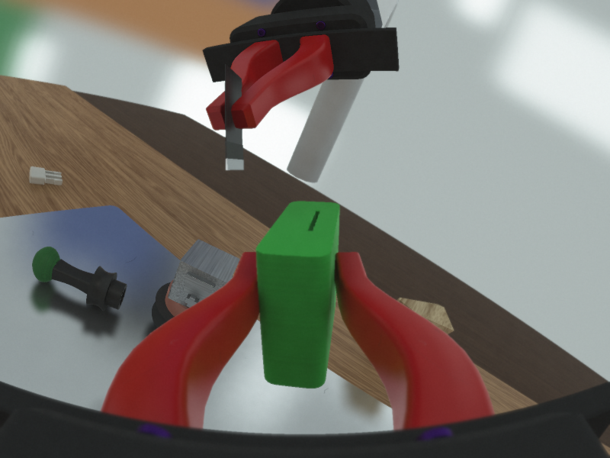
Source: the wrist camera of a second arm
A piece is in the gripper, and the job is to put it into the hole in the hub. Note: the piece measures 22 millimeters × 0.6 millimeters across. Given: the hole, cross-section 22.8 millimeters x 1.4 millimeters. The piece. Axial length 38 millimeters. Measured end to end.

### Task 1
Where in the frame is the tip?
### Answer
(235, 169)
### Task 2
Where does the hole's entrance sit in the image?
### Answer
(314, 219)
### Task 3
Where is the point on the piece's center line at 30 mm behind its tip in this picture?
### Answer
(234, 91)
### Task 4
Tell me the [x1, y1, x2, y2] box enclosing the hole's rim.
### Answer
[307, 210, 319, 230]
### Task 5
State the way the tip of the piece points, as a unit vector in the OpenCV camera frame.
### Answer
[0.02, 0.98, 0.17]
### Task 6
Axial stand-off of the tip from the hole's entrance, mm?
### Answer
13 mm
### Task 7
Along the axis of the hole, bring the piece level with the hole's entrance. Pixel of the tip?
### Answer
(237, 204)
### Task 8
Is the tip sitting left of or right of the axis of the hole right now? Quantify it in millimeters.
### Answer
Left, 27 mm
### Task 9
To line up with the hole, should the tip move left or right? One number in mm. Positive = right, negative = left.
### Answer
27
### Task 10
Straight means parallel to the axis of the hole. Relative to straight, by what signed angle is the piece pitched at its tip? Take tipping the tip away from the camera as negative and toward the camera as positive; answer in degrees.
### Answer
+8°
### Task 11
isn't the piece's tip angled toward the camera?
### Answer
yes
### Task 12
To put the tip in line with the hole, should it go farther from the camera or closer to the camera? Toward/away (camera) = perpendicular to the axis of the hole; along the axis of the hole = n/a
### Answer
Closer
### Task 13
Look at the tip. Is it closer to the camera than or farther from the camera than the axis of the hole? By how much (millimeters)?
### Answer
Farther, 22 mm
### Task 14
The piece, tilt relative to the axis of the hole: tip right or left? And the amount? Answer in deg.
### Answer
Right, 1°
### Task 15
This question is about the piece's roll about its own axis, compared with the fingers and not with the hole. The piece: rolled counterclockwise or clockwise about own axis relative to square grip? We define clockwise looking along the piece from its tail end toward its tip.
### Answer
Counterclockwise
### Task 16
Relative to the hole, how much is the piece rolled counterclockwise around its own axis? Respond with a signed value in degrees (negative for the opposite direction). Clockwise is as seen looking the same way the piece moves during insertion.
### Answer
4
